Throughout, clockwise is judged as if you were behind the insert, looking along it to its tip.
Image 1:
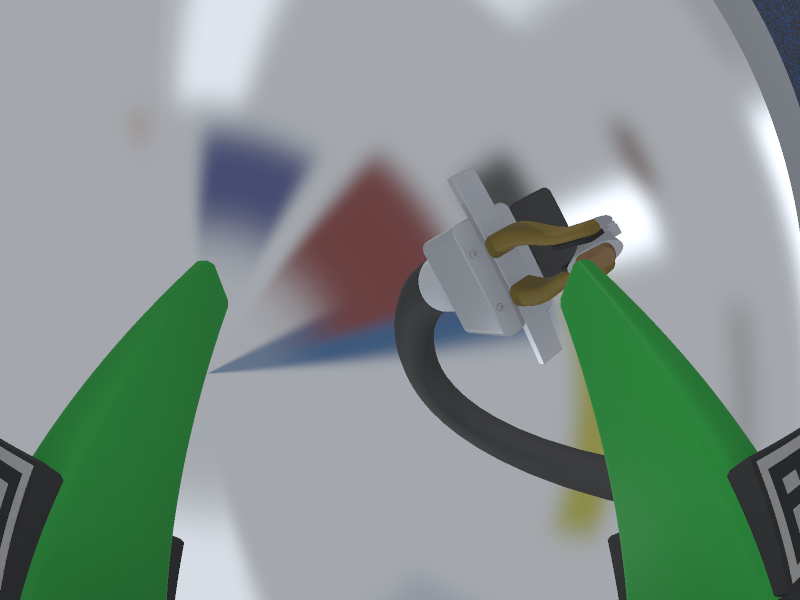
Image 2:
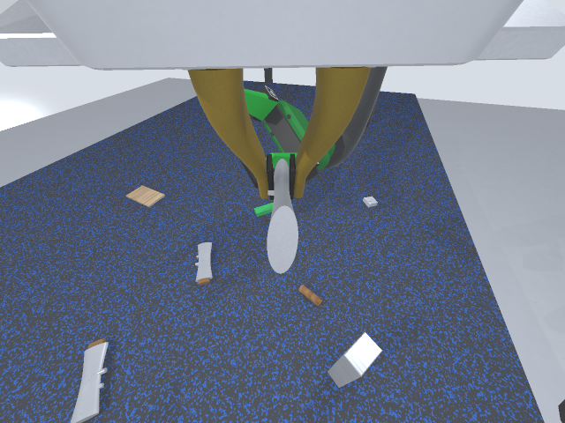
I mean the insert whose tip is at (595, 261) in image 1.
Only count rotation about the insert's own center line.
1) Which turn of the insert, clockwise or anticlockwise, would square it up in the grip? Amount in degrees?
anticlockwise, 4°

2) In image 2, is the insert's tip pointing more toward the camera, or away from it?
away
